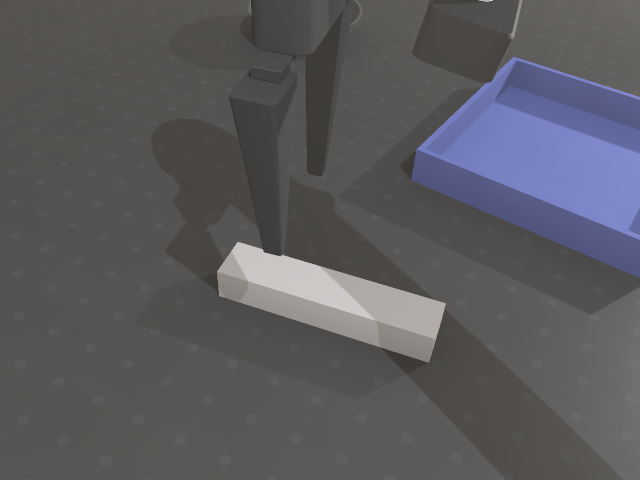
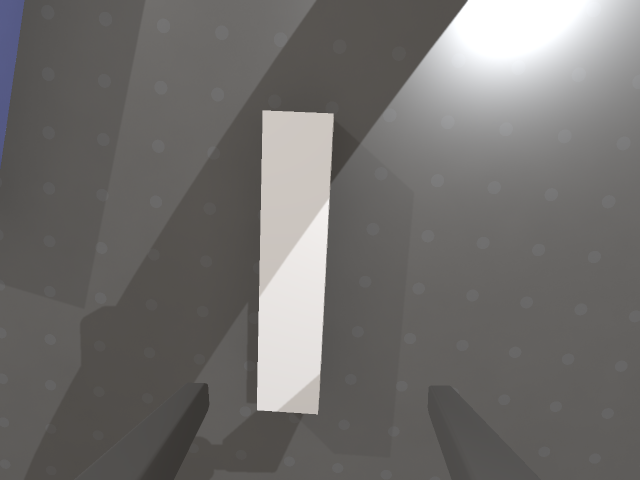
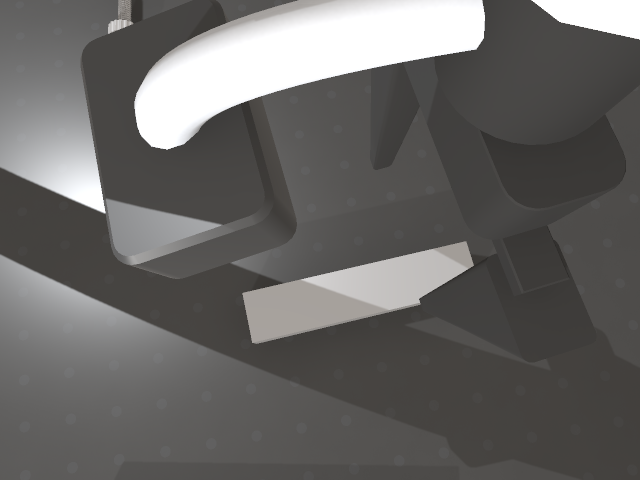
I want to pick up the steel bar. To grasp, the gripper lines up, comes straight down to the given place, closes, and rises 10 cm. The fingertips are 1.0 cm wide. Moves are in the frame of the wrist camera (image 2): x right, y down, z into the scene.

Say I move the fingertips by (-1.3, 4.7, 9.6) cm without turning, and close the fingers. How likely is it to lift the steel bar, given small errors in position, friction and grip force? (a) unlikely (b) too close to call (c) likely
a

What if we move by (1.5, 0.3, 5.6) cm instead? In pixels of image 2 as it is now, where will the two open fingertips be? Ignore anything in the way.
(273, 355) and (428, 356)

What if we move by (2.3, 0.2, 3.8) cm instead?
(287, 365) and (458, 367)
